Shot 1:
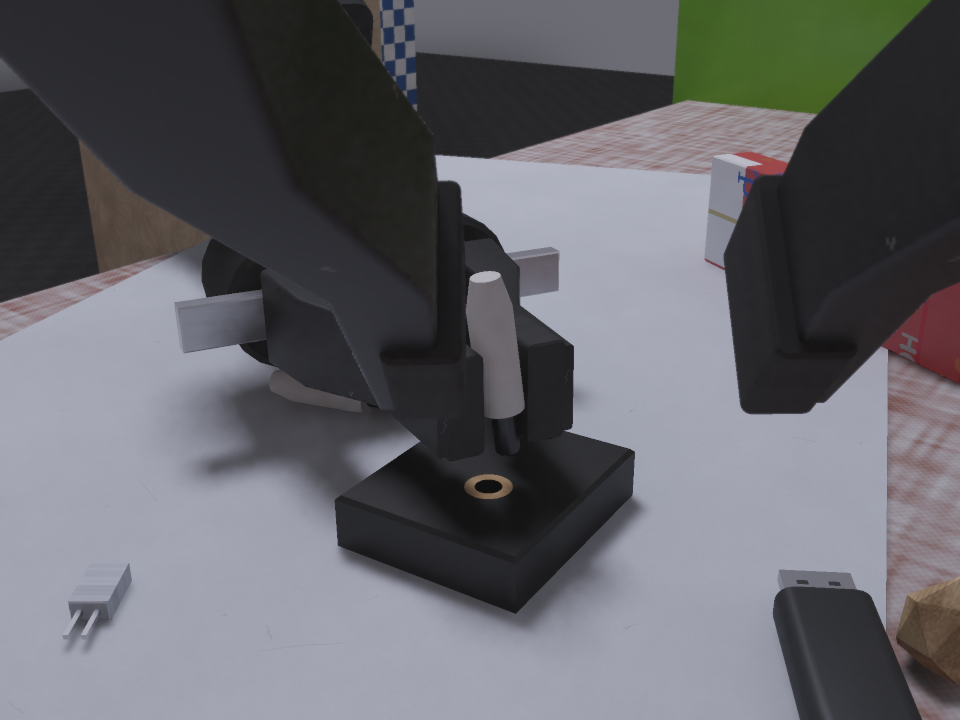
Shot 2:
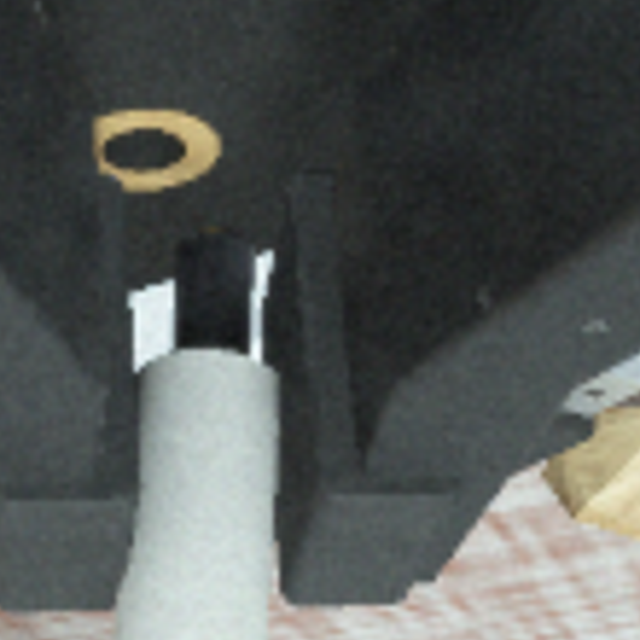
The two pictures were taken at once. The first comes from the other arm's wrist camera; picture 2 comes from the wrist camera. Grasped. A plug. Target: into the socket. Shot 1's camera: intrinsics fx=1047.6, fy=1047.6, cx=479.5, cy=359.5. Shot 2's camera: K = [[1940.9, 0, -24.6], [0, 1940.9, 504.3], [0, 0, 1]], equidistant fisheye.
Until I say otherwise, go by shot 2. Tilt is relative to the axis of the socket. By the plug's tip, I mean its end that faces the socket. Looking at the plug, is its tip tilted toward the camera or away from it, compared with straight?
away
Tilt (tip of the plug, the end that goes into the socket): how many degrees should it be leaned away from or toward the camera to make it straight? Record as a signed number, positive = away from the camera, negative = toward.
-2°
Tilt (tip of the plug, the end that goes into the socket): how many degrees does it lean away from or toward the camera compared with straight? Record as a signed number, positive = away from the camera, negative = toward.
2°
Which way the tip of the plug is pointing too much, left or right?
It points too much to the right.
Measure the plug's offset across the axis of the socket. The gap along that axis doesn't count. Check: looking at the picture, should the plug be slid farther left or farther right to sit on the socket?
Farther left
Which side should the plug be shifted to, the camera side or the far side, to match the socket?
The camera side, 0.6 mm.
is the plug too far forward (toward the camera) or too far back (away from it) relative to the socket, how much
too far back, 0.6 mm
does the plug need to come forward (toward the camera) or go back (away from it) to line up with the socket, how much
forward, 0.6 mm
